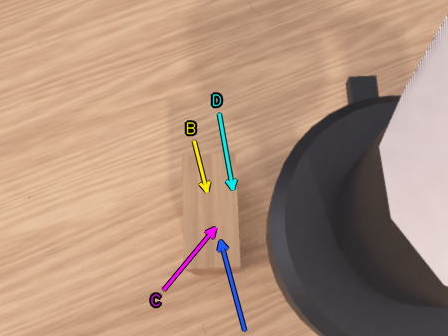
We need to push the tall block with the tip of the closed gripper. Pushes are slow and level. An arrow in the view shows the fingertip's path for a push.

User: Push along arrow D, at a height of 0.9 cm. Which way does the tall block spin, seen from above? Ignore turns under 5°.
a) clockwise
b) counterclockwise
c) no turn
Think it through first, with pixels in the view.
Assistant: The push goes from (219, 114) to (232, 188).
In the view, it goes mostly down.
The center of mass is at (214, 219). Projected to the push's height, it's at (216, 226).
The push's line passes right of the center of mass.
Pushing down, right of the center of mass, turns it clockwise.
Answer: a
